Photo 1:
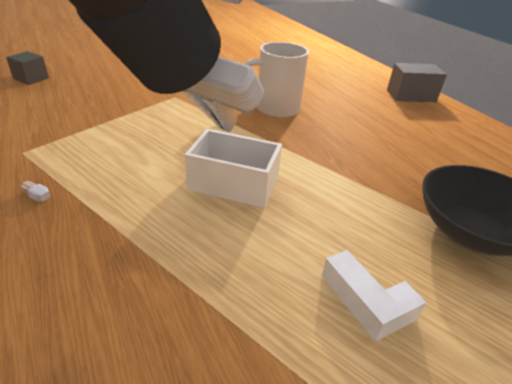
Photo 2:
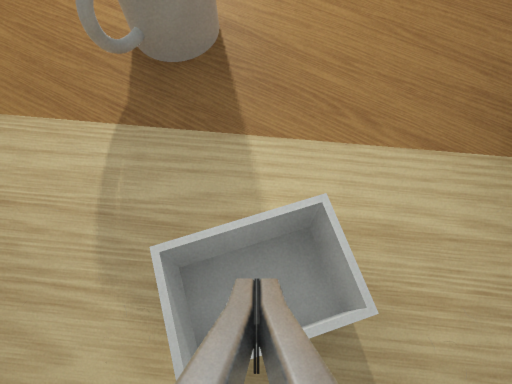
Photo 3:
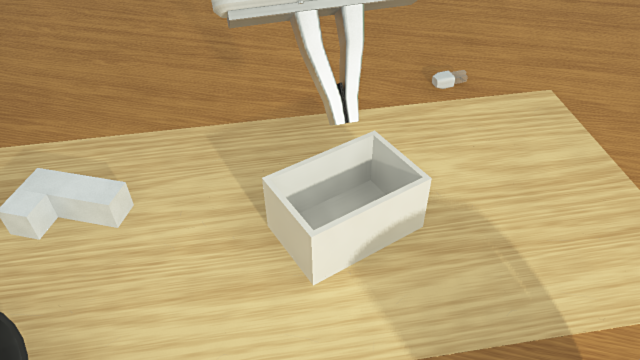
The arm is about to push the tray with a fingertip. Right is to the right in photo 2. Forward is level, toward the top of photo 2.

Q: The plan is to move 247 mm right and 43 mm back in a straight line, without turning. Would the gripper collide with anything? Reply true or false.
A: false
